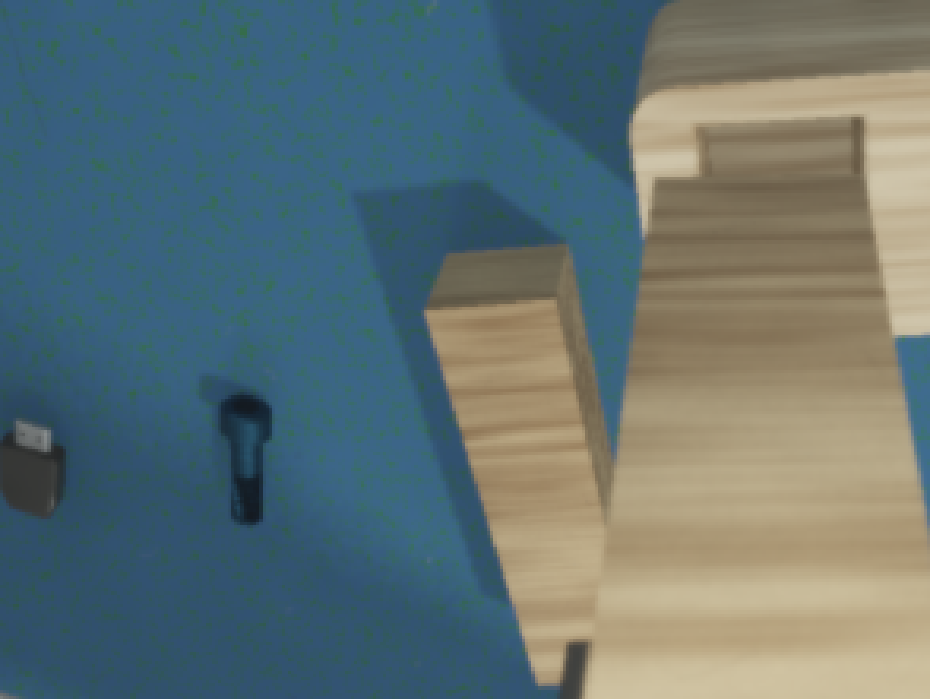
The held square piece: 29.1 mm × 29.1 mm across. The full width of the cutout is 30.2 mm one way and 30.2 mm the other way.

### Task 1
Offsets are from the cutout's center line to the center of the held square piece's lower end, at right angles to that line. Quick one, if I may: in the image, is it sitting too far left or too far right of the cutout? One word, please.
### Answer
left

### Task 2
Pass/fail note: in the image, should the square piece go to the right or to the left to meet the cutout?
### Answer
To the right

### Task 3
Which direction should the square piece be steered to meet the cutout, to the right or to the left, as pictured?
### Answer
It should be steered to the right.

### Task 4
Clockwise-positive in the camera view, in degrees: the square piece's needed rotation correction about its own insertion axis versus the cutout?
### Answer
-3°

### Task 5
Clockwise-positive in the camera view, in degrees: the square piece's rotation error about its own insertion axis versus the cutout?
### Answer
3°

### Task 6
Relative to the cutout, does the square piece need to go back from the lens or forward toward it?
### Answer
Back from the lens, 14 mm.
